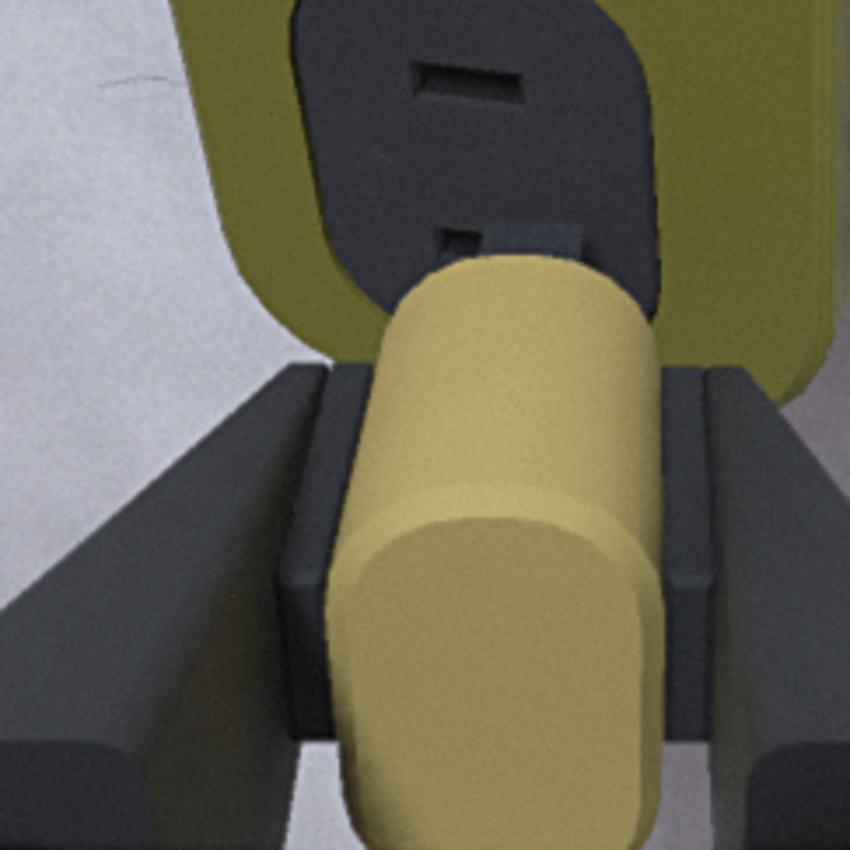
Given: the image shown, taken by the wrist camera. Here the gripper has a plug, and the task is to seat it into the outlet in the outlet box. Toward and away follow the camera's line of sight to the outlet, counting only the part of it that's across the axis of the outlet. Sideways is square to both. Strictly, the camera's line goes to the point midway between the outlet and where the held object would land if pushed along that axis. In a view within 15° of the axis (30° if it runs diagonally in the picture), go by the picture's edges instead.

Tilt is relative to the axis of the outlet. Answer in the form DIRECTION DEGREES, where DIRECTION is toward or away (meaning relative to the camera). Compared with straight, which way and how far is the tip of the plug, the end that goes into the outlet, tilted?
away 19
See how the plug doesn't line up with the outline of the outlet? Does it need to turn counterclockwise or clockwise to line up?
counterclockwise
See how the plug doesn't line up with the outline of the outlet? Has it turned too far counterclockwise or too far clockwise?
clockwise
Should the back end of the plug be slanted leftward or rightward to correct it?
It should be slanted leftward.
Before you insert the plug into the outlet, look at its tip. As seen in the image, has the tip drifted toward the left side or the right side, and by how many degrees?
The left side, 9 degrees
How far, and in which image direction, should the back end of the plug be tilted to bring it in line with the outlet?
9° to the left
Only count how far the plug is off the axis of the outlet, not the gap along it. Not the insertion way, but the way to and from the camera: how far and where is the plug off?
5.0 mm too far from the camera
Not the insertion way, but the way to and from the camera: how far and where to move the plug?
5.0 mm closer to the camera
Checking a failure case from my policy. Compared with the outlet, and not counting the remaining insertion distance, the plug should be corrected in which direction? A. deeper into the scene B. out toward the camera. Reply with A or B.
B
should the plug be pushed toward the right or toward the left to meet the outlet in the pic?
toward the left
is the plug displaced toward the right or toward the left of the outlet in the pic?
toward the right
